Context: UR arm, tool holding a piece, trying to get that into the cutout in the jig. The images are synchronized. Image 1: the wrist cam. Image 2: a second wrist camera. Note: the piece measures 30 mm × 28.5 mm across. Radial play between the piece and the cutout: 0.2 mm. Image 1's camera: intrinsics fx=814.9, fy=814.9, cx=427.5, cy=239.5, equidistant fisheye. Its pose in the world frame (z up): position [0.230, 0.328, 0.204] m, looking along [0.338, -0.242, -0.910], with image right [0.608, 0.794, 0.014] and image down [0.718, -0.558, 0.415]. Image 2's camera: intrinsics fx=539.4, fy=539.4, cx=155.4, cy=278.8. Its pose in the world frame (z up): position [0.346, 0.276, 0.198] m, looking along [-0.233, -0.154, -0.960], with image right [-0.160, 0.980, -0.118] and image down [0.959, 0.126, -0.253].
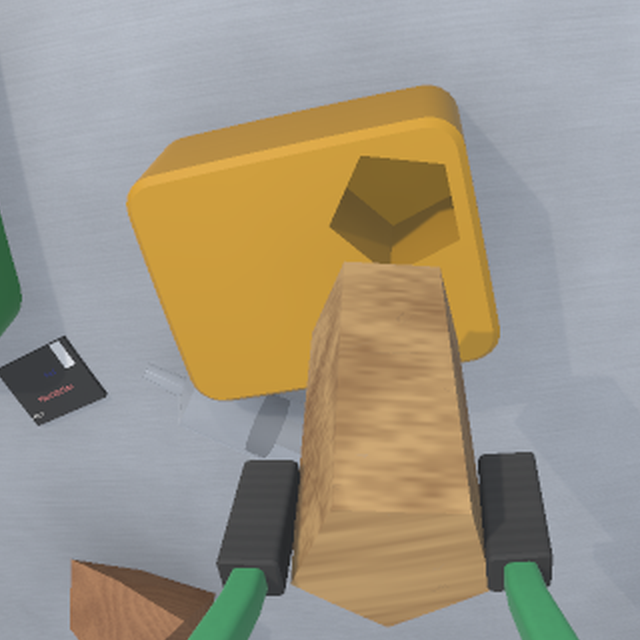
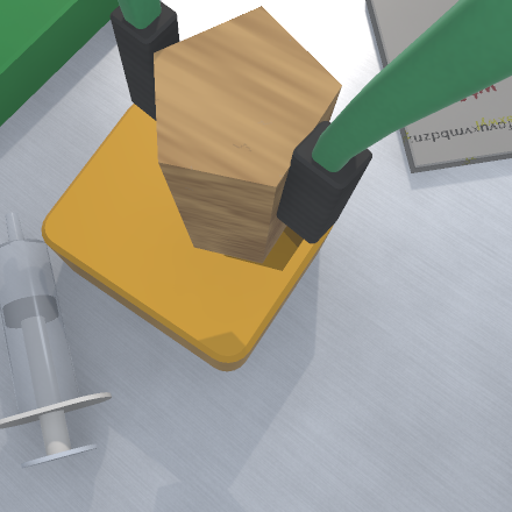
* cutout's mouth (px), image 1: [396, 213]
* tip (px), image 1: [387, 318]
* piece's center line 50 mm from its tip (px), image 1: [393, 506]
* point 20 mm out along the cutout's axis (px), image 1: [394, 250]
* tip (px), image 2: [239, 209]
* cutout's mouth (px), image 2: [263, 225]
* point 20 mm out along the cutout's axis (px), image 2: [268, 201]
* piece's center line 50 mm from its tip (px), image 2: [237, 130]
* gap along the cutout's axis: 30 mm
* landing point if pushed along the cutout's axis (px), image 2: [236, 244]
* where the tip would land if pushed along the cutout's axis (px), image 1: [391, 254]
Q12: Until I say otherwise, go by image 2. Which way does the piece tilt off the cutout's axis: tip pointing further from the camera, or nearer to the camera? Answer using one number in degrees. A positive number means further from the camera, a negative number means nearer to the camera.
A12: 6
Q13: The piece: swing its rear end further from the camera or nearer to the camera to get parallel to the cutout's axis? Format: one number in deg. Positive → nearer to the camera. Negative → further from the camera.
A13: -6
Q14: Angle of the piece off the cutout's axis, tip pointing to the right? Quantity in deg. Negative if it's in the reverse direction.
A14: 1
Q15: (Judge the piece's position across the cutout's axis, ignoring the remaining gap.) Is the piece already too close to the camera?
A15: Yes
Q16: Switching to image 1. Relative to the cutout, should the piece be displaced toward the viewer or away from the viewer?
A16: Toward the viewer
